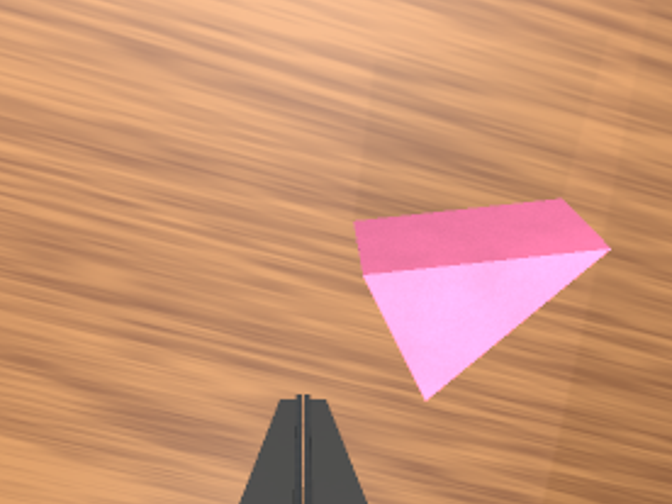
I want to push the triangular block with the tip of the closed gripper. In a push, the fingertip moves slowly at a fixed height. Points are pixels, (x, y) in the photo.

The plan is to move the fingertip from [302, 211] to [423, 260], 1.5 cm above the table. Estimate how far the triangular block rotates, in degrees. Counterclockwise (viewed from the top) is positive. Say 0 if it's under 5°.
0
